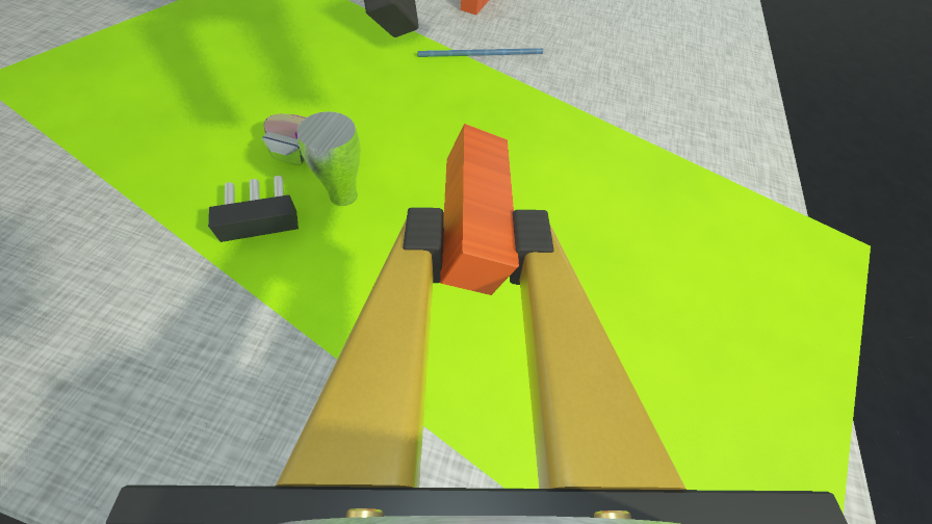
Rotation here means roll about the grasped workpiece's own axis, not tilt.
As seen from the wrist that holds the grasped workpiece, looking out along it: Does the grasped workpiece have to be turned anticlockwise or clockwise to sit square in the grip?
anticlockwise
